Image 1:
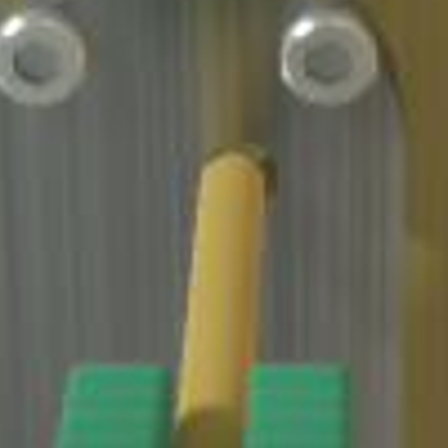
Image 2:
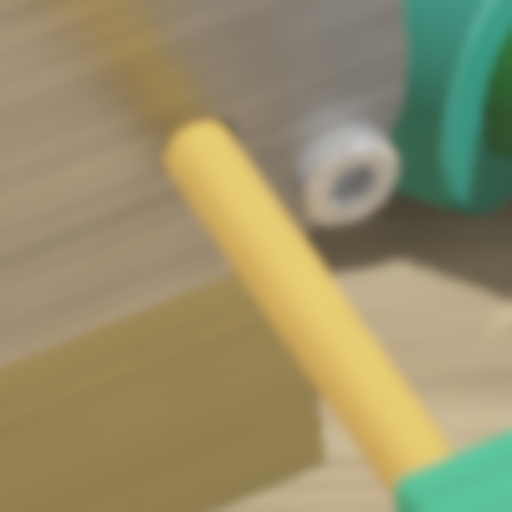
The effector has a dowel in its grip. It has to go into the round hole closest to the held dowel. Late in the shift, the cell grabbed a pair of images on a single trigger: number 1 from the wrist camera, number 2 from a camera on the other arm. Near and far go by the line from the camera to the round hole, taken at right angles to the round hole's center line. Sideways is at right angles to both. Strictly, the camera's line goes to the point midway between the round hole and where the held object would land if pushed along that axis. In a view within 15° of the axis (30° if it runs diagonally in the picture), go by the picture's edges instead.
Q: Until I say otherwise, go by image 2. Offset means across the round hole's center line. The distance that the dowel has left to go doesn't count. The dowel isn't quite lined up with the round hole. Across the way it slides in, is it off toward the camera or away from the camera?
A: toward
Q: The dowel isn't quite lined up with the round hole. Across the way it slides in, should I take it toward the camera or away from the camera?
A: away
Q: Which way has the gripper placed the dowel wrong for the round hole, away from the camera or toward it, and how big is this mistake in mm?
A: Toward the camera, 0.7 mm.
